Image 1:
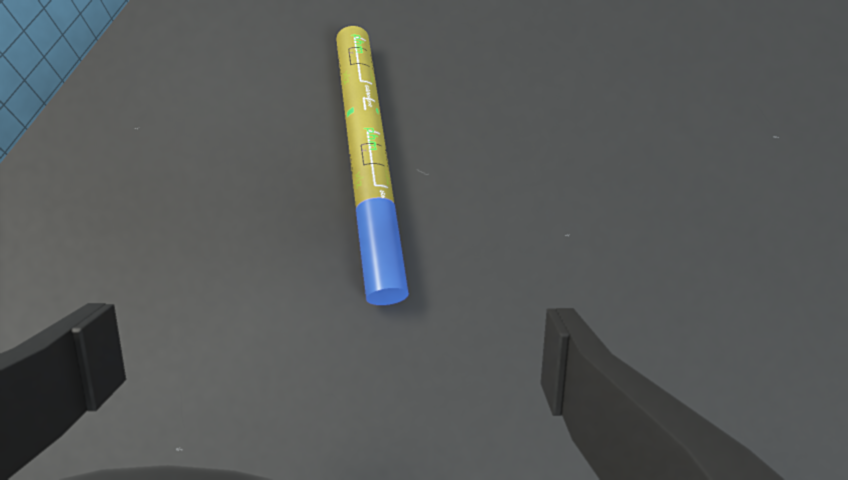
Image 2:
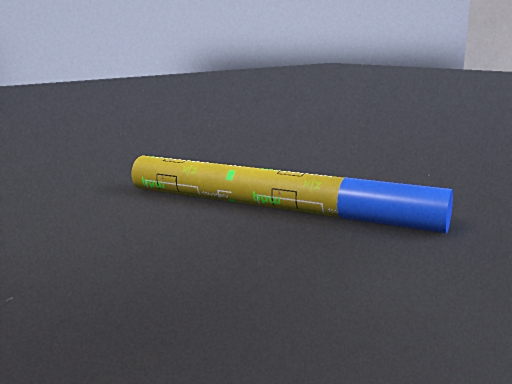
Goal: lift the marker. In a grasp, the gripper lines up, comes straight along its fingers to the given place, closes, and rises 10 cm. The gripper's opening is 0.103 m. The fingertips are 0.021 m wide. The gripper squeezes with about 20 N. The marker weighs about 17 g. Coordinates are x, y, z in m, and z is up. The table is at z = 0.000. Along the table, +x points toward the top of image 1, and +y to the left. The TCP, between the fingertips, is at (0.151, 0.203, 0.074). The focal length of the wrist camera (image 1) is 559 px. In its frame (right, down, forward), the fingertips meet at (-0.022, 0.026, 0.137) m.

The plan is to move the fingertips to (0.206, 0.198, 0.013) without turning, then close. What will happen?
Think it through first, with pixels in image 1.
Open fingertips: (245, 253) and (511, 256)
Their height above the table: 0.013 m
Way in: clear.
The fingers overlap it by 0.013 m from their tips.
Width at the pads: 0.016 m
Once gripped, the pads press on it about 10° from head-on.
Weight: about 17 g
Center of mass: (367, 151)
The pads can hold that.
Answer: It's held firmly, and lifts cleanly.

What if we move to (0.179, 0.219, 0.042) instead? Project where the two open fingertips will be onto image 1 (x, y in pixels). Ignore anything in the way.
(143, 288) and (465, 291)

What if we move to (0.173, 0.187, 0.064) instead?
(217, 280) and (585, 283)

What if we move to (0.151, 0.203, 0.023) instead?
(195, 391) and (511, 394)

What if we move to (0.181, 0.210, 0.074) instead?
(124, 234) and (506, 238)

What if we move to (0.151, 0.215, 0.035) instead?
(143, 382) and (479, 385)

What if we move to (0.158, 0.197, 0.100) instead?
(107, 271) and (595, 276)
